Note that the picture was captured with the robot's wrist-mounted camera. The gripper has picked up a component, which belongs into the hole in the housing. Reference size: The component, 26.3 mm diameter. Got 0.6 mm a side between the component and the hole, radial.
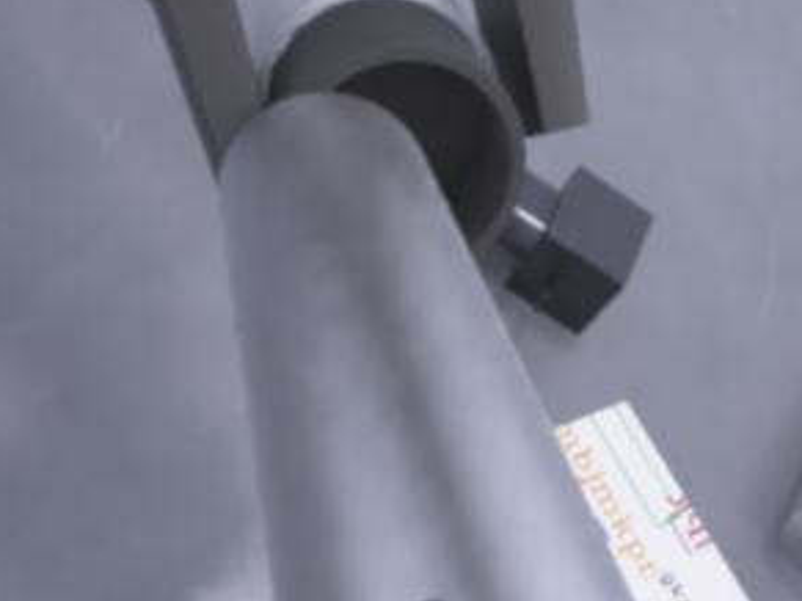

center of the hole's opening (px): [405, 171]
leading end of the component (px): [325, 198]
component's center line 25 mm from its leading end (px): [353, 289]
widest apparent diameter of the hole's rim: 220 px
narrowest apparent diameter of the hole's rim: 208 px
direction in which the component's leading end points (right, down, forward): [-0.23, -0.59, 0.78]
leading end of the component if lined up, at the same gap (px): [407, 175]
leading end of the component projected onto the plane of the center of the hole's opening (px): [324, 194]
